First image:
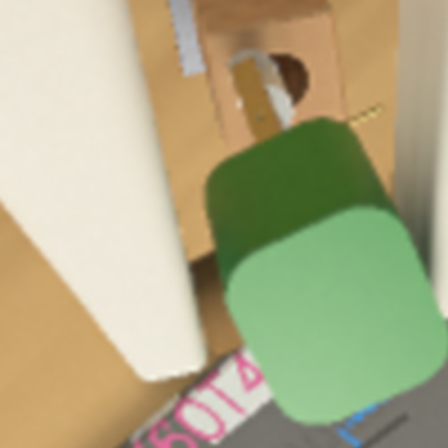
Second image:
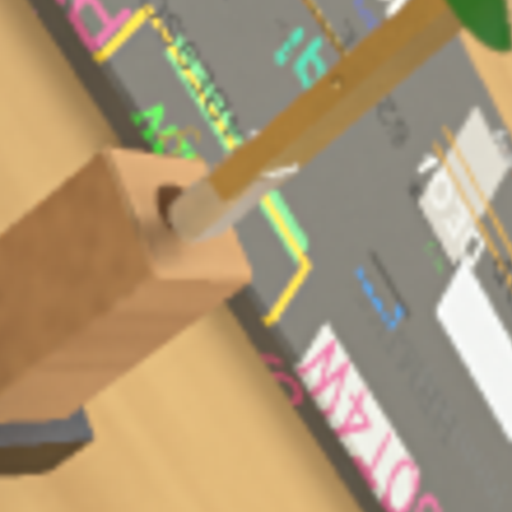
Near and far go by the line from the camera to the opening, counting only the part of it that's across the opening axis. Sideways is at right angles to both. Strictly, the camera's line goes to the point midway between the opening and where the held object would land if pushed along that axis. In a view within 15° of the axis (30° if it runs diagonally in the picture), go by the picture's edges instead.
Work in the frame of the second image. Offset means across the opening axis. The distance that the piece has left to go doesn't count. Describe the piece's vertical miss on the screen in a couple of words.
Too far down
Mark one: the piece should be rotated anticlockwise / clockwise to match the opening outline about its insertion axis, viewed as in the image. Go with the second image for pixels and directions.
clockwise
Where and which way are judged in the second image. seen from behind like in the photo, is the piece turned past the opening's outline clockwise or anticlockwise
anticlockwise
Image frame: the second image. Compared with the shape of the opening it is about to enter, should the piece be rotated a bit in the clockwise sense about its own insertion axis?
Yes
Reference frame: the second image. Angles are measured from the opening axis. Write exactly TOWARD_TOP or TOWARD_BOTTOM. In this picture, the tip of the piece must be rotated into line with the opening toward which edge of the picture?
TOWARD_TOP
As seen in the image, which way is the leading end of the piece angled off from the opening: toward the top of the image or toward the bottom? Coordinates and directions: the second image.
bottom
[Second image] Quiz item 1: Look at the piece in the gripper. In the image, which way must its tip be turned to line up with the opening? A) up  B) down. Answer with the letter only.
A
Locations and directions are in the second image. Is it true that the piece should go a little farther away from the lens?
Yes
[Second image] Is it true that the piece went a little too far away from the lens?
No
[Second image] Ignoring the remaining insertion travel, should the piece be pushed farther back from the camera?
Yes.
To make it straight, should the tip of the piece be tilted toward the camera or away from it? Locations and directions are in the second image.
The tip should be tilted 5° toward the camera.
